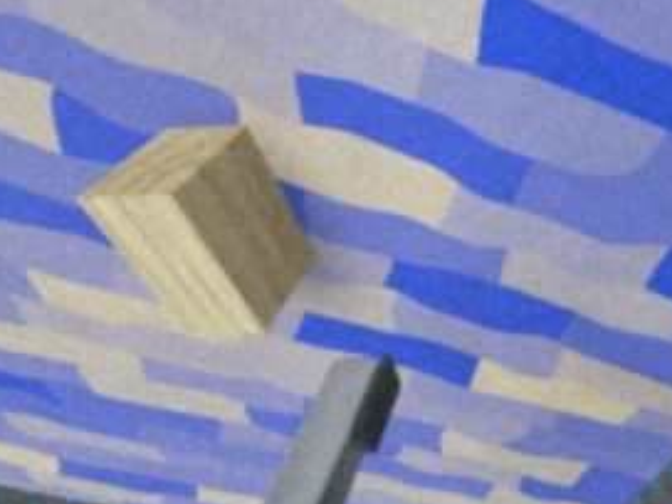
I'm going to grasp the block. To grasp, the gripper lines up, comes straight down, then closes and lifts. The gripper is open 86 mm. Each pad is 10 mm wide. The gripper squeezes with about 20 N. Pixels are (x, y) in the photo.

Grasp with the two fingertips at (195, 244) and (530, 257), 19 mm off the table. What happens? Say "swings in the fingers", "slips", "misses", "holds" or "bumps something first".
bumps something first
